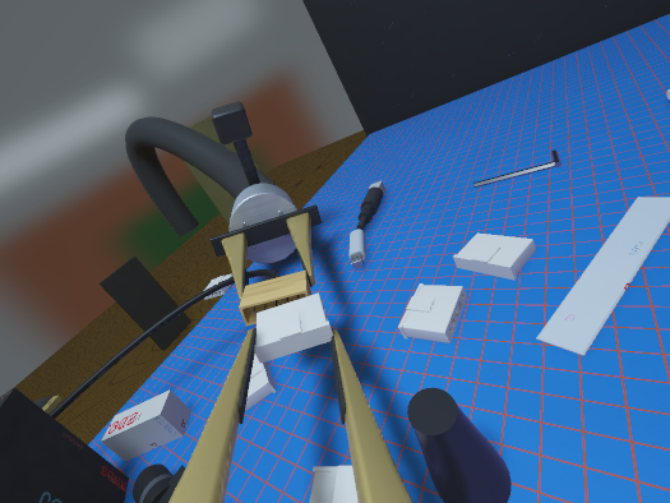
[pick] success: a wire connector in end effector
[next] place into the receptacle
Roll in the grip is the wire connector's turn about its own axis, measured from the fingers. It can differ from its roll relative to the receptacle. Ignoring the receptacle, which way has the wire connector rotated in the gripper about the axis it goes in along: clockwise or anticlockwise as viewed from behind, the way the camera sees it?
anticlockwise
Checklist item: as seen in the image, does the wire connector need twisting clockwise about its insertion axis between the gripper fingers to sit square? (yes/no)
Yes
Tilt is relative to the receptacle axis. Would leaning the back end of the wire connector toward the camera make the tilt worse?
No
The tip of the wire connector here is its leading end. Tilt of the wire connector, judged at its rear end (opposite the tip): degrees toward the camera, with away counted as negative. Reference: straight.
-4°
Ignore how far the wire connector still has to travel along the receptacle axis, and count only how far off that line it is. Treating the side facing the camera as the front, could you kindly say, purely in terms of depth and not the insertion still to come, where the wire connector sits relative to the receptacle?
In front of it
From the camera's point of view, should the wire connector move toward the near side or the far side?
Toward the far side.
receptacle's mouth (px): (275, 308)
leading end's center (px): (290, 309)
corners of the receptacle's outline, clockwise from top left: (241, 309), (304, 292), (309, 308), (247, 323)
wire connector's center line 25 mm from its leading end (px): (294, 344)
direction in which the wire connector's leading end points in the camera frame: [-0.10, -0.39, 0.92]
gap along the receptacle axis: 0.003 m
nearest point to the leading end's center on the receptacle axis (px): (275, 312)
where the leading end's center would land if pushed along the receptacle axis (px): (290, 305)
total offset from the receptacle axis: 0.008 m
